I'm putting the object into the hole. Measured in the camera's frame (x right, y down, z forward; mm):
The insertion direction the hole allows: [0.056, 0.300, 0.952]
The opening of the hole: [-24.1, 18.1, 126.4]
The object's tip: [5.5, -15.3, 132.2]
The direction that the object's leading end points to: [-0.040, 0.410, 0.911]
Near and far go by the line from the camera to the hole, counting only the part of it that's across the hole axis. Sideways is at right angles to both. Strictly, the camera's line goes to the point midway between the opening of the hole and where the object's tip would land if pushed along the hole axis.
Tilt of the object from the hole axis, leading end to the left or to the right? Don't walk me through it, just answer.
Left
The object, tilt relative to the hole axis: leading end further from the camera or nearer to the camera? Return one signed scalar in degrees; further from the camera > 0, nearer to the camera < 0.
-4.1
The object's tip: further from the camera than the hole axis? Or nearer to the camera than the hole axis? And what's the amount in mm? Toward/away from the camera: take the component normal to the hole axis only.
18.9 mm further
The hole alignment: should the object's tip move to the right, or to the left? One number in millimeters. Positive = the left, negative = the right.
40.7
